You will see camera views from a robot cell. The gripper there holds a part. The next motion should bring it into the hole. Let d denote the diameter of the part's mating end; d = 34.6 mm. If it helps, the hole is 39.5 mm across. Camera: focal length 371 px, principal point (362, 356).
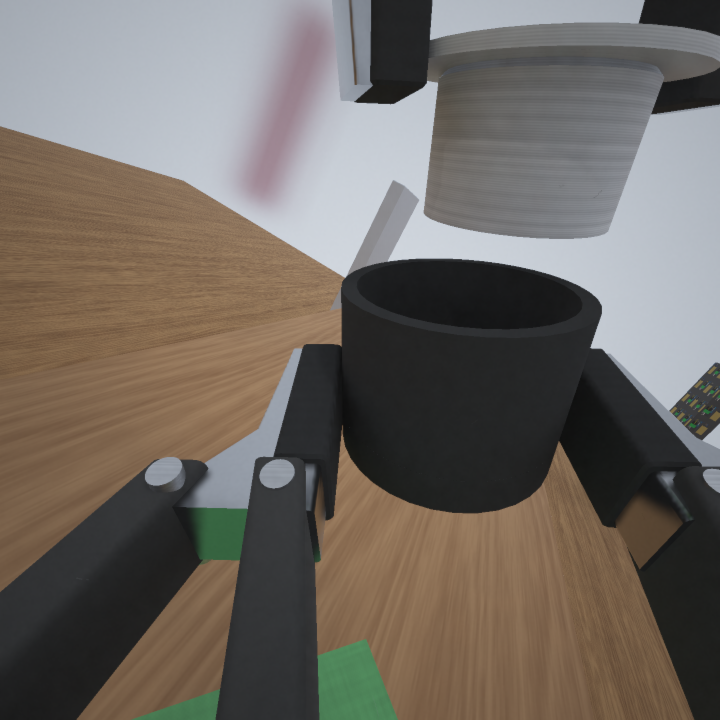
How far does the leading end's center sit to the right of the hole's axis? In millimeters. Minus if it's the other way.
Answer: 6.5
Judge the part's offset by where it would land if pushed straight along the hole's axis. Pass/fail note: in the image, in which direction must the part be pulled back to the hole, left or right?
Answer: Left
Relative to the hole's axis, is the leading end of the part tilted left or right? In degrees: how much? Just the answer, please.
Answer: 2 deg left
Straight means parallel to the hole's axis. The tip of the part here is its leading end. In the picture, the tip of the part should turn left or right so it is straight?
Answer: right
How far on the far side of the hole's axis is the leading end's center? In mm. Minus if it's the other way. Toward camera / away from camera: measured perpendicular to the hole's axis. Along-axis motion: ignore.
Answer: 14.7
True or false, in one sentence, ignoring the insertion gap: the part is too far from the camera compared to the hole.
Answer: True, it is too far from the camera.
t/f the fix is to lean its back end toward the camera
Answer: false
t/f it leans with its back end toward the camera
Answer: true
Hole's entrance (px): (462, 286)
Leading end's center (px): (510, 217)
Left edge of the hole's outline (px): (362, 275)
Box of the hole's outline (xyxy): [356, 261, 582, 329]
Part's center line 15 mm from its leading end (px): (530, 130)
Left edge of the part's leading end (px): (424, 209)
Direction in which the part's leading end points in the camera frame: [-0.03, 0.86, 0.52]
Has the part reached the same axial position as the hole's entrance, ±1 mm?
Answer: No
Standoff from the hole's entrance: 10.7 mm
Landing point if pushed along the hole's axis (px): (500, 270)
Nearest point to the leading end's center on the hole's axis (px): (471, 226)
